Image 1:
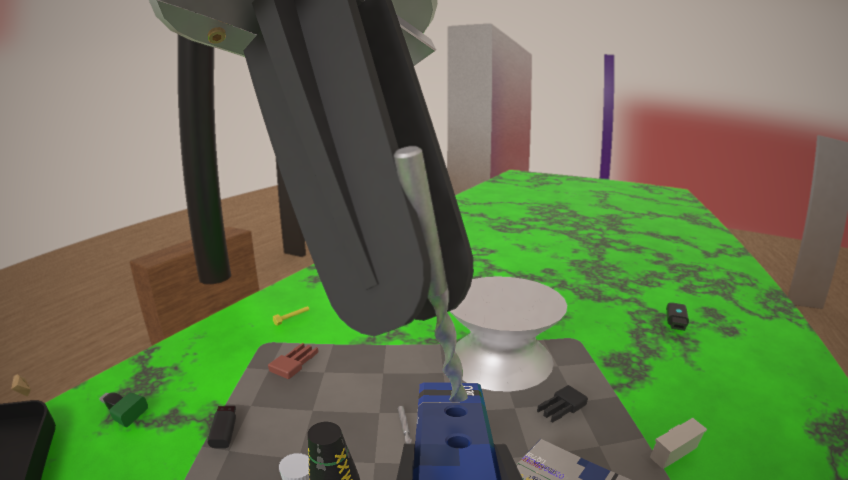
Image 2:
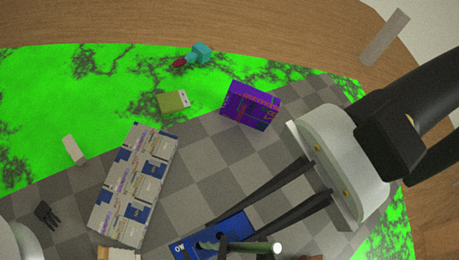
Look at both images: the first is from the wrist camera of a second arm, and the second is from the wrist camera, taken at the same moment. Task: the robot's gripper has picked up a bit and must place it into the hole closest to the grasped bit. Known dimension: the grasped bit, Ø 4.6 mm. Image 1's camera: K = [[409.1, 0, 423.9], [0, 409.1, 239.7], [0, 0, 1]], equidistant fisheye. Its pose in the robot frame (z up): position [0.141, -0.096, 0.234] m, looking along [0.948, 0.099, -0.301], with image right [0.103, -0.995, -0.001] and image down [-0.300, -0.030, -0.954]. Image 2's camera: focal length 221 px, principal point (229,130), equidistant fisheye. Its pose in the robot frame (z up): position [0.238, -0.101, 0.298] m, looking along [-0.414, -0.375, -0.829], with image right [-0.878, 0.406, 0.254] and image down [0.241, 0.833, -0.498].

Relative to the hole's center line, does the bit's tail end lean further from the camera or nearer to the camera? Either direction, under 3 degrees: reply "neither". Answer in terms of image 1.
nearer
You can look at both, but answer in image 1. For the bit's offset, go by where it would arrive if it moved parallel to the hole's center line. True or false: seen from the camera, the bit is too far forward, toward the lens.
True
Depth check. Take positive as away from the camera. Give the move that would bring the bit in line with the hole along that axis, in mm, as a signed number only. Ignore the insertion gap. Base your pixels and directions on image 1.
+1.4
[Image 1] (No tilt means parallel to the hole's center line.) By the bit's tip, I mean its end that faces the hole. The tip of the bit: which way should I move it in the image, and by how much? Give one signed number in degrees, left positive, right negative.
9°
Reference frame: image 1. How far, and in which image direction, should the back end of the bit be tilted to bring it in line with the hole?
9° to the right
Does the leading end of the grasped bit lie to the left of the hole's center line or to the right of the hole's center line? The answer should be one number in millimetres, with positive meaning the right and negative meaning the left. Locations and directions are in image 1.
0.5
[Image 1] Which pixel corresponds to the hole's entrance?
(456,410)
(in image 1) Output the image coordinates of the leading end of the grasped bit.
(458,398)
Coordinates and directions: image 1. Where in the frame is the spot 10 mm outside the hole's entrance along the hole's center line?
(457,376)
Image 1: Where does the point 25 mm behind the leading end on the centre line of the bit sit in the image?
(443,326)
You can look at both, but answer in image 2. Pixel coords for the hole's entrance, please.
(199,245)
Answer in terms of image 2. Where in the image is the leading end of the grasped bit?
(201,244)
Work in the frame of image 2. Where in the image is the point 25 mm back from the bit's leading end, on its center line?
(222,246)
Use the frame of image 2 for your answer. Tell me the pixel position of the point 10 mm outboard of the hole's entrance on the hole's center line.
(198,246)
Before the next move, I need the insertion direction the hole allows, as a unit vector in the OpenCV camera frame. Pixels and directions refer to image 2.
[-0.10, 0.45, 0.89]
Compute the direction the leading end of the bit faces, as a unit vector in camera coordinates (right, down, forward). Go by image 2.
[-0.51, 0.40, 0.76]
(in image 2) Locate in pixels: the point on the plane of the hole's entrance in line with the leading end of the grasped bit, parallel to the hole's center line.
(201,244)
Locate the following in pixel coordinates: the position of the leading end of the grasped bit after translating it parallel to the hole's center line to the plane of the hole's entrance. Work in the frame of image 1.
(457,413)
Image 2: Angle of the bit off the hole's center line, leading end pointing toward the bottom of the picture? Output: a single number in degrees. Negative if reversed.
1
